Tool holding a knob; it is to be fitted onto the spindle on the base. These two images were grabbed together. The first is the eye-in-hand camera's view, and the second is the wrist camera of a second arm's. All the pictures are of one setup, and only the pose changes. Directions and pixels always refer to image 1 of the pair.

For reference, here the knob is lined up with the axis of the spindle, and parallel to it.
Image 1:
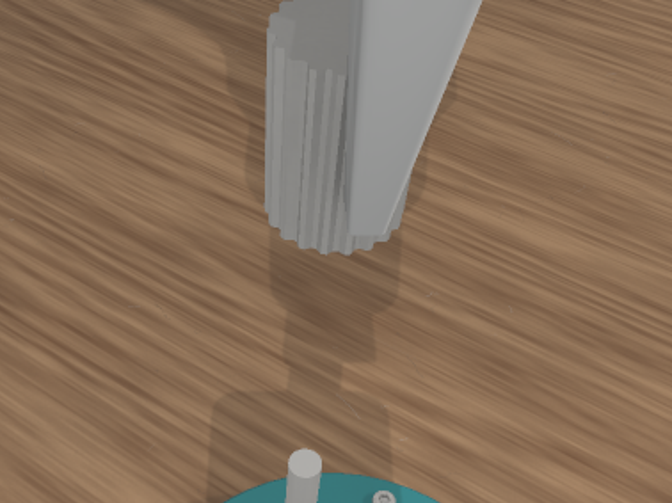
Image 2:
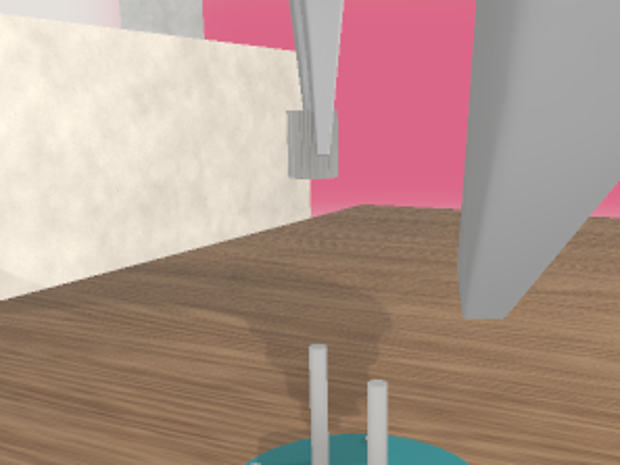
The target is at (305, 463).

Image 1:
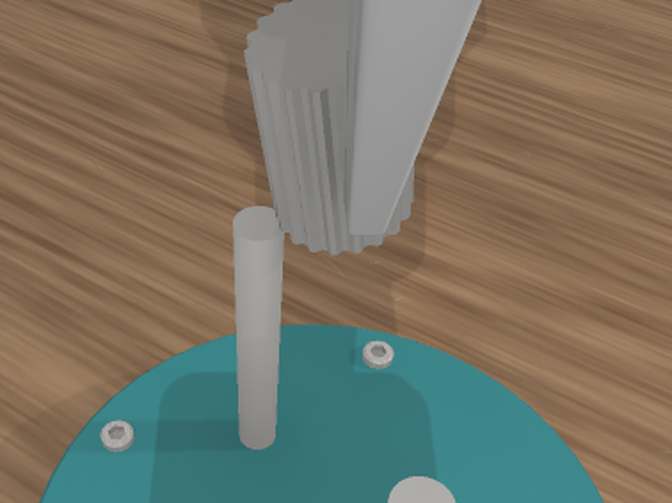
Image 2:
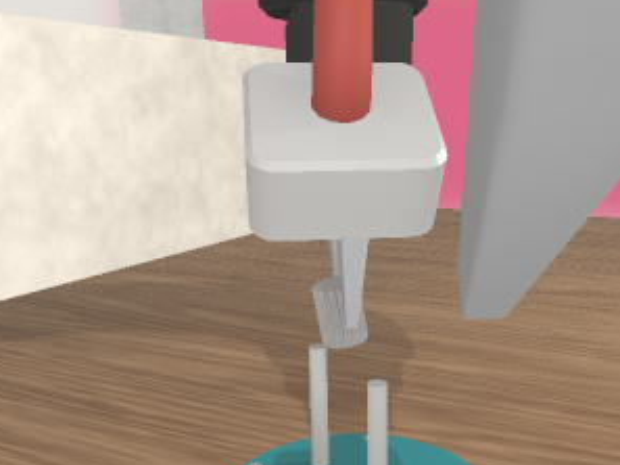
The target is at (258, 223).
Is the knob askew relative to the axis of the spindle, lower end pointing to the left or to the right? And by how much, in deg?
9° right
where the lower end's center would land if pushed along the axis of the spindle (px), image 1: (342, 214)

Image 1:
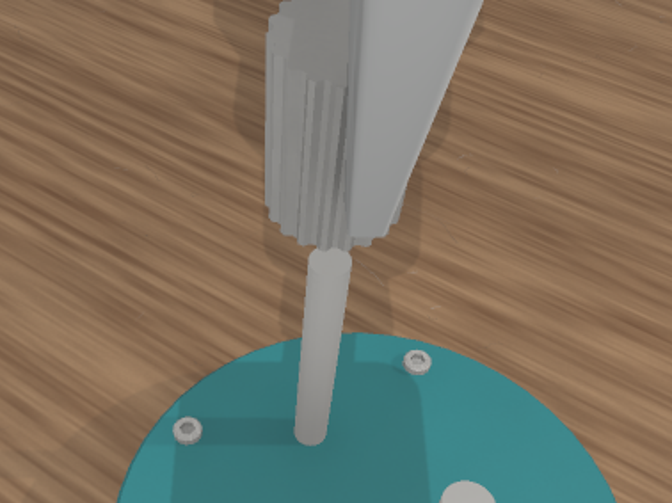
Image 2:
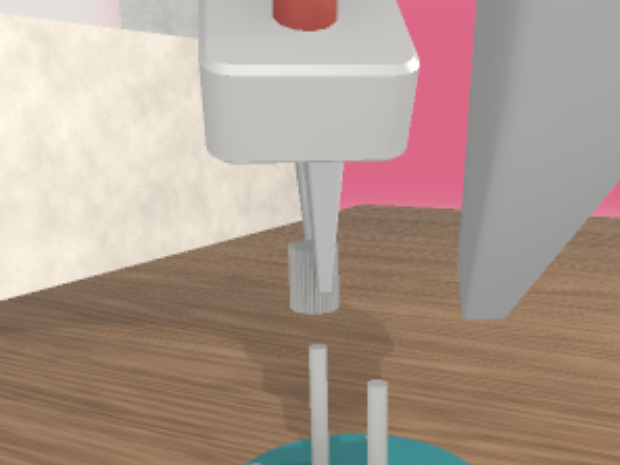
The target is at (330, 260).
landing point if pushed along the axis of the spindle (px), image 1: (322, 293)

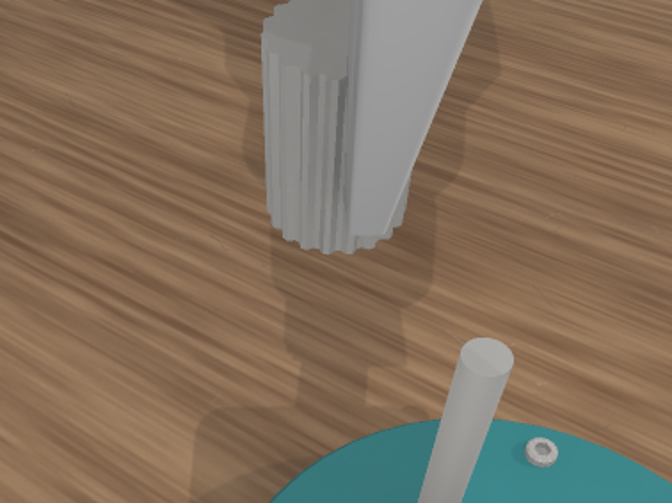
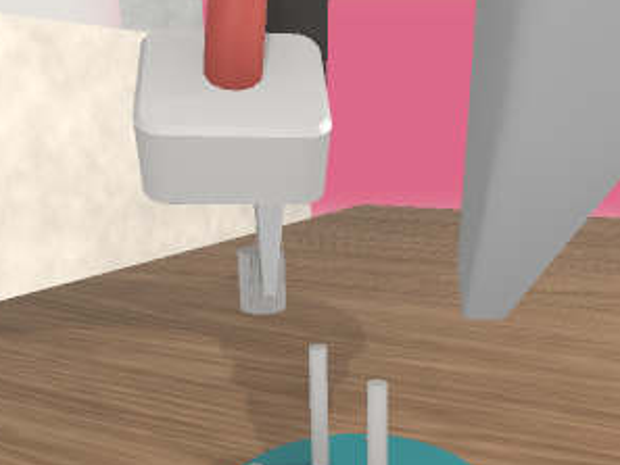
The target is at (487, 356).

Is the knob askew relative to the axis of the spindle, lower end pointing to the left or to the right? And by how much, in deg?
0°
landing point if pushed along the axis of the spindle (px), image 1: (331, 277)
